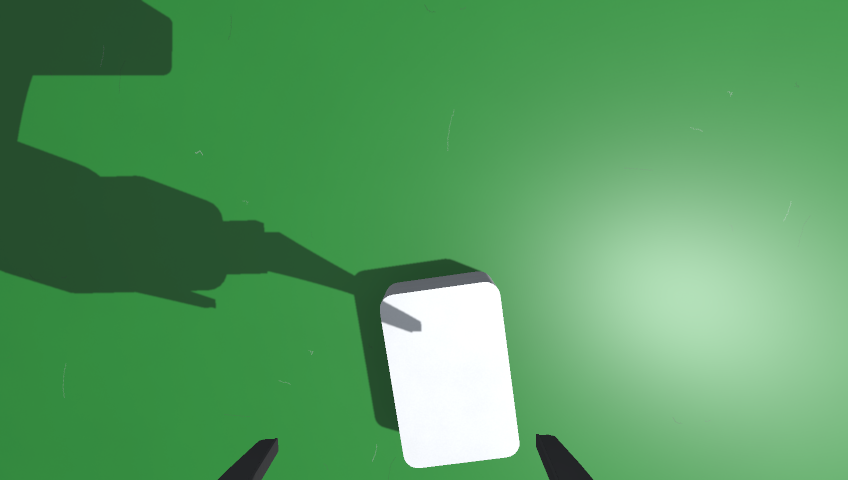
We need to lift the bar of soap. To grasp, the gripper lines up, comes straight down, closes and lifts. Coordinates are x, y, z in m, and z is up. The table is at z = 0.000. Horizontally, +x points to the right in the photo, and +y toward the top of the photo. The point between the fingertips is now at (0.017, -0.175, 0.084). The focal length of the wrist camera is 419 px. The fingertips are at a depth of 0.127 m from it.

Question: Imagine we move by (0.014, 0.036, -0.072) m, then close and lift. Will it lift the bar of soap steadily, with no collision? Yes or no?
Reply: No
